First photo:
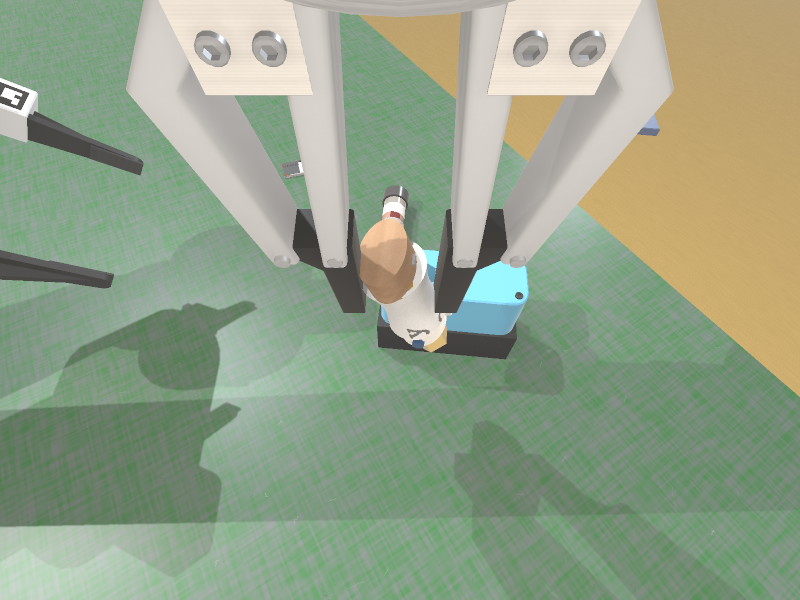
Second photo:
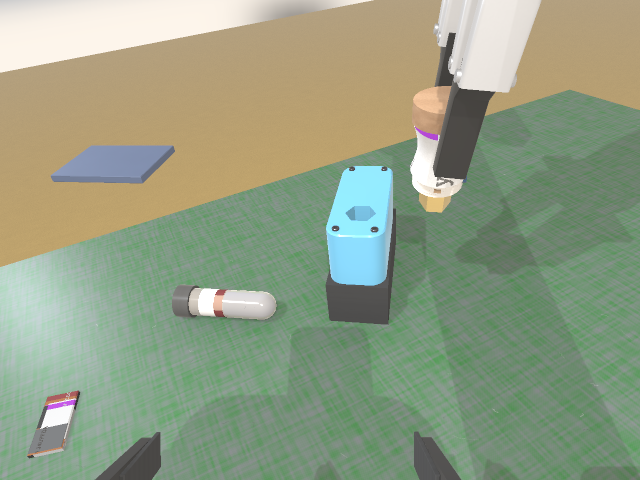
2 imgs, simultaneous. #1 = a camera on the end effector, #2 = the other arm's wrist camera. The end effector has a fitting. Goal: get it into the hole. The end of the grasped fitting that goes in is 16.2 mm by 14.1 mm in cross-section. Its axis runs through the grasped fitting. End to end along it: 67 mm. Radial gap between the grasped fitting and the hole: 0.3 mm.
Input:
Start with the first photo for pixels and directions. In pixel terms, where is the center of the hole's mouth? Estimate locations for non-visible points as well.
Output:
(421, 273)

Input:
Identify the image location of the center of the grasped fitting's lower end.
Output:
(432, 337)

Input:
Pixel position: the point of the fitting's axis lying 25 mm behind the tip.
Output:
(417, 311)

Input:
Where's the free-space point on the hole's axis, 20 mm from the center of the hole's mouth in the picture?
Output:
(424, 248)

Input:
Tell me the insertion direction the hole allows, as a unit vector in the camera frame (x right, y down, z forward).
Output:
[-0.01, 0.54, 0.84]

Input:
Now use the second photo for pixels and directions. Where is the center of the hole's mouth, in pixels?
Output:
(360, 213)

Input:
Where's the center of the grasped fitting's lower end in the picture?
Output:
(434, 202)

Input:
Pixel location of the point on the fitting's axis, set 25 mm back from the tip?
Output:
(438, 169)

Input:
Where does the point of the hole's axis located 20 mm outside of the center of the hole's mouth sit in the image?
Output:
(358, 180)

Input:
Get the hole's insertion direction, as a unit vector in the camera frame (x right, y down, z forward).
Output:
[0.09, 0.81, 0.58]

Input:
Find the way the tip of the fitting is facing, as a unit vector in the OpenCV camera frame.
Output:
[0.11, 0.57, 0.82]

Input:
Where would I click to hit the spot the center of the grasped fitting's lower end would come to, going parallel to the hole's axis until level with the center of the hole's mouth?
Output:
(433, 207)

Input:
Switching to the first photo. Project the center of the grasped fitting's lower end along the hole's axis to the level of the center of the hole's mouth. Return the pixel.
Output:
(431, 340)

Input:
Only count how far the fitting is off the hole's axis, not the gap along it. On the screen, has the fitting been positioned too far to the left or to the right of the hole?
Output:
It has been positioned too far to the right.

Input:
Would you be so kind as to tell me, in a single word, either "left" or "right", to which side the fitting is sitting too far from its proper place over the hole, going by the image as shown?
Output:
right

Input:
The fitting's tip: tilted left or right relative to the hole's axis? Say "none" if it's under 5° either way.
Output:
right

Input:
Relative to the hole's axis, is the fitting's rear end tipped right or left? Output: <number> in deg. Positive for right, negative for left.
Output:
-19

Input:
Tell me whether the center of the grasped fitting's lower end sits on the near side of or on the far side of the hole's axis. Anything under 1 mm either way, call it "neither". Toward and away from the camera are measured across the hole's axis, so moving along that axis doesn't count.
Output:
near side

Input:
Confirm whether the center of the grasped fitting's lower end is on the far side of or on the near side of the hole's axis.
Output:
near side

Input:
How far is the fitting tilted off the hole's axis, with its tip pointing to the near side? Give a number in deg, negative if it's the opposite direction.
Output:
-3
